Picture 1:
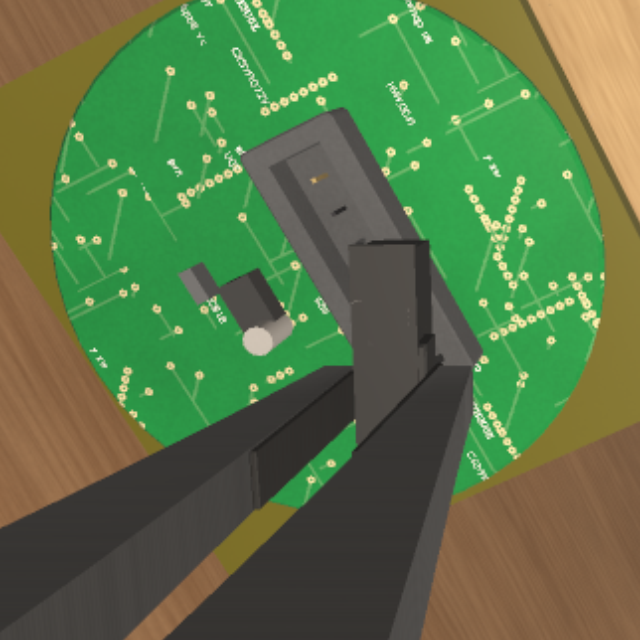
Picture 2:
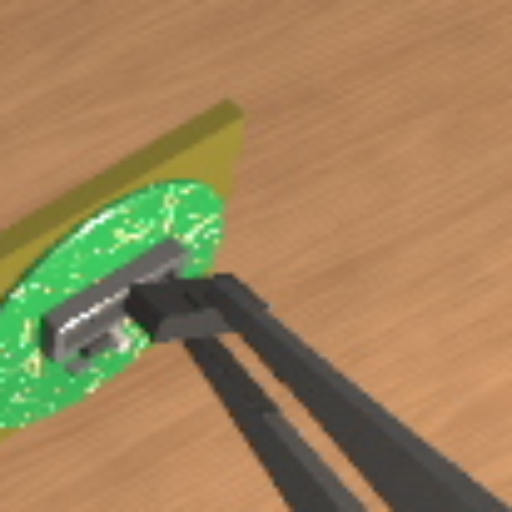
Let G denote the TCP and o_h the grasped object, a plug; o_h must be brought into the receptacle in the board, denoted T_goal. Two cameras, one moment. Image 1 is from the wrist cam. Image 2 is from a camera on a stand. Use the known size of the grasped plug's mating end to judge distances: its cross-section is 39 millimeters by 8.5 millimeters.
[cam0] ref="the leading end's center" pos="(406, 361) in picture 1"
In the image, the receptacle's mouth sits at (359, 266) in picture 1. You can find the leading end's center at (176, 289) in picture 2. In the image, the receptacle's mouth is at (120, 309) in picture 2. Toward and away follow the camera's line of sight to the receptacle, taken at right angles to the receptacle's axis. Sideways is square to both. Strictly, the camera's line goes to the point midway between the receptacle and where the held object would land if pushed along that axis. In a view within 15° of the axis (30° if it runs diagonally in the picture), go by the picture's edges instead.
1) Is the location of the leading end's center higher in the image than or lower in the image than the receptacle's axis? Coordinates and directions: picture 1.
Lower
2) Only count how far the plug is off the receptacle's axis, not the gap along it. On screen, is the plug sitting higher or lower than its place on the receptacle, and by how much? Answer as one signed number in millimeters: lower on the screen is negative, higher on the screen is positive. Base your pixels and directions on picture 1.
-14.6 mm
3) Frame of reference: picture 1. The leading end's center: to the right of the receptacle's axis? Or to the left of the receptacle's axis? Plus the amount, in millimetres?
Right, 7.8 mm
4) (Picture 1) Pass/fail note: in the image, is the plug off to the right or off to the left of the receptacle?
Off to the right
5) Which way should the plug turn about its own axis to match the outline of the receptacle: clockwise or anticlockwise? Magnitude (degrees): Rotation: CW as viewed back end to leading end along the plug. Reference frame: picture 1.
Anticlockwise, 26 degrees
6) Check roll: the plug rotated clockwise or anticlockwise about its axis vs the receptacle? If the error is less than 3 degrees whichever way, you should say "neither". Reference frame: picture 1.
Clockwise
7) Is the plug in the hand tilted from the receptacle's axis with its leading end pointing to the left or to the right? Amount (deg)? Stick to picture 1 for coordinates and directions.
Left, 7 degrees
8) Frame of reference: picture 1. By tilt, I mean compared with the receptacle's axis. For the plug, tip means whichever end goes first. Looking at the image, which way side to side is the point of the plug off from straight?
Left
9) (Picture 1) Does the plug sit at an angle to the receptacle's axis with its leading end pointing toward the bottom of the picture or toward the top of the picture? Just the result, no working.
Down
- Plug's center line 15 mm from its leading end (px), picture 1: (387, 384)
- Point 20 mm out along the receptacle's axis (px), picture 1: (309, 303)
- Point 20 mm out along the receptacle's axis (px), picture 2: (166, 357)
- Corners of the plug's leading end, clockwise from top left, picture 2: (131, 283), (231, 271), (220, 296), (119, 308)
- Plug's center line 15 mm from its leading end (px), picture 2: (208, 321)
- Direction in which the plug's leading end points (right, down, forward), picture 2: [-0.53, -0.63, 0.56]
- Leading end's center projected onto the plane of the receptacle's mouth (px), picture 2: (166, 279)
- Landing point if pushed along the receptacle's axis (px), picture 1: (414, 352)
